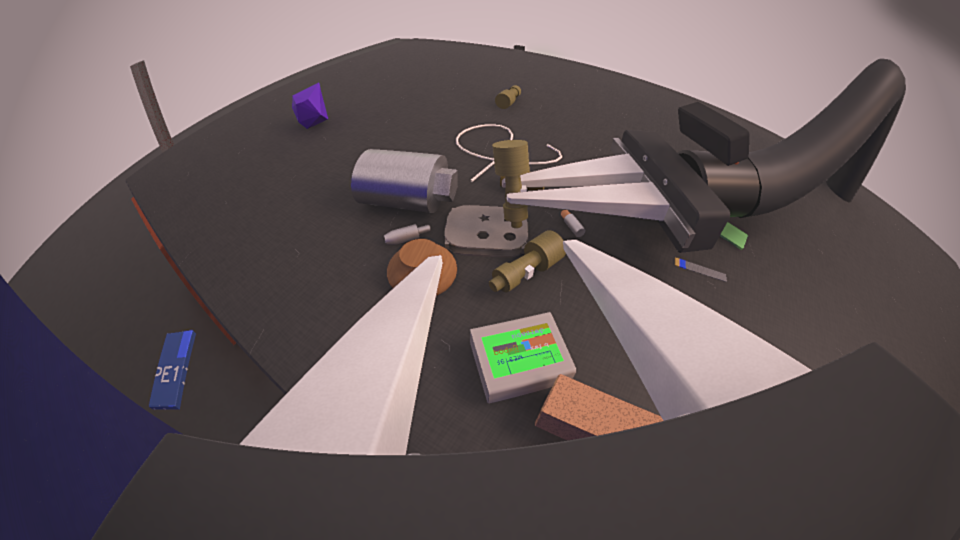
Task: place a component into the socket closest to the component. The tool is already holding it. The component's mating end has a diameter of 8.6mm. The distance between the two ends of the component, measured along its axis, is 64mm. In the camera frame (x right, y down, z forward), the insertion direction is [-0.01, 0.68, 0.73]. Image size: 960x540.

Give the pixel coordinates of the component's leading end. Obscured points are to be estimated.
(516, 226)
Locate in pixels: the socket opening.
(509, 236)
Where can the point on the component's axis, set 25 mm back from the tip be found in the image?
(514, 195)
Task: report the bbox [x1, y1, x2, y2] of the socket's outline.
[504, 232, 515, 240]
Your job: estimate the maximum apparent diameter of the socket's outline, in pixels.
12 px
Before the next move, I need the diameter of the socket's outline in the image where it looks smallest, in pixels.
8 px
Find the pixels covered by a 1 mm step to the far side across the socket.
0.8
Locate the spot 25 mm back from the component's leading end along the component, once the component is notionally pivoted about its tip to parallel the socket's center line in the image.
(519, 199)
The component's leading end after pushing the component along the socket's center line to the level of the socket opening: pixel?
(515, 238)
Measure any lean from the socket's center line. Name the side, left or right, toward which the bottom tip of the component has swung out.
right
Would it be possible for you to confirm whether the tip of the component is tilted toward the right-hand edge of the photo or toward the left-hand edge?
It is tilted toward the right-hand edge.
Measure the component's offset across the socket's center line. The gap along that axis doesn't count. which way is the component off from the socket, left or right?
right
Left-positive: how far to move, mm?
4.5 mm
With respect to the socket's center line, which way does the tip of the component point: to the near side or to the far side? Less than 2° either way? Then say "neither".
Near side
